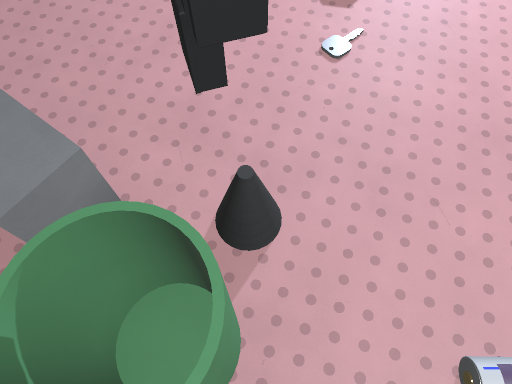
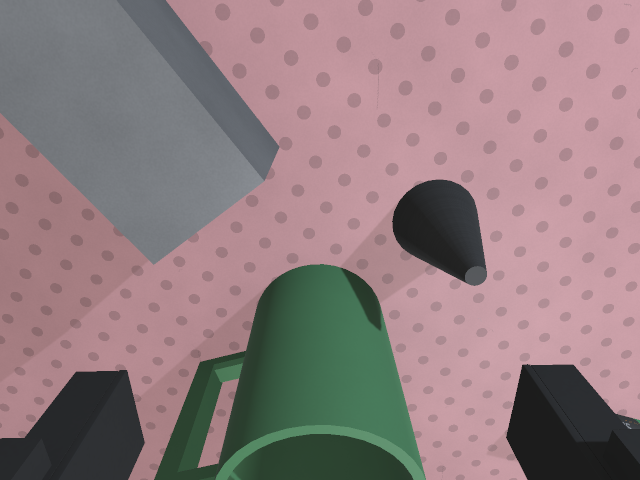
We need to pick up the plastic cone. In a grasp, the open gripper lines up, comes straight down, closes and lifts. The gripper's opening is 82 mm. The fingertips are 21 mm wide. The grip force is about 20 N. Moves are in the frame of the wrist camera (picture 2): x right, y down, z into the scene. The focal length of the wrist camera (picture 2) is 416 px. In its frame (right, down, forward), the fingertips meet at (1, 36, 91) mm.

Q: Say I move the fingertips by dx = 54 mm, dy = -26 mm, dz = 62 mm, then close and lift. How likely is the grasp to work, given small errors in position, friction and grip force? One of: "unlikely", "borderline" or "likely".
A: borderline

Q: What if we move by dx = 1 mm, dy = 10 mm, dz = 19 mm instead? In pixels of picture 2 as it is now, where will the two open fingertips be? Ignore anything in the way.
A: (172, 414) and (483, 410)

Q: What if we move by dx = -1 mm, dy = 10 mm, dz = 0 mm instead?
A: (132, 453) and (508, 447)

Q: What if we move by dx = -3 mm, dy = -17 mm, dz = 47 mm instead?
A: (190, 297) and (438, 294)

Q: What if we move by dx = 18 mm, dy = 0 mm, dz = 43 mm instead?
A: (252, 353) and (508, 350)

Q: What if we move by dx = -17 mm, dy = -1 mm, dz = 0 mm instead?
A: (60, 402) and (436, 397)

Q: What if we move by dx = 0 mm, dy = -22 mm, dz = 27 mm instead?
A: (179, 289) and (468, 285)
